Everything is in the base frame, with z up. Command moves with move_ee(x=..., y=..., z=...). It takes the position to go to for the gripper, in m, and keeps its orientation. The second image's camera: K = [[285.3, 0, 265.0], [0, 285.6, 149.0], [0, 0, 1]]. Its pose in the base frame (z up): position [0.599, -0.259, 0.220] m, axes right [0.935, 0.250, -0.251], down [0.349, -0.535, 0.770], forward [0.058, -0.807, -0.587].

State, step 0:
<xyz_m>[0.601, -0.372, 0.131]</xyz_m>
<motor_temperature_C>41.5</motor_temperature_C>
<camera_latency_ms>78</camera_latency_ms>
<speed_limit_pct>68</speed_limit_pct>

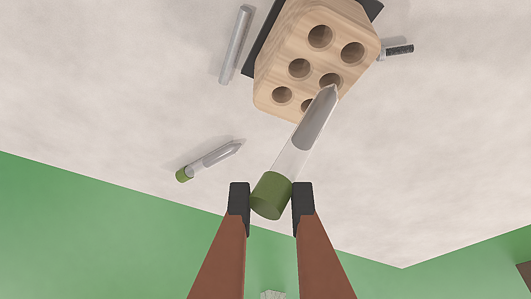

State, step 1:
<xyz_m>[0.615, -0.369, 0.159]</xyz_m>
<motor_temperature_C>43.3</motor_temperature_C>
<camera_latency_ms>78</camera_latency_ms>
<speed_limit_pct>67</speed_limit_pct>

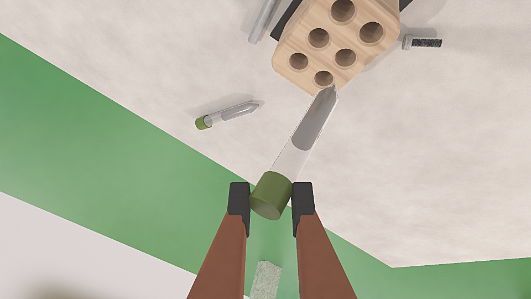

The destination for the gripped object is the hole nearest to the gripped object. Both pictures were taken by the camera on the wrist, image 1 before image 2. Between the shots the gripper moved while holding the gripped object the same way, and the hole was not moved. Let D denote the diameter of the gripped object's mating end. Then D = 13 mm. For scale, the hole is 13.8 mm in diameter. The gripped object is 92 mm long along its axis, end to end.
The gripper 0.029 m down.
move_ee(x=0.615, y=-0.369, z=0.130)
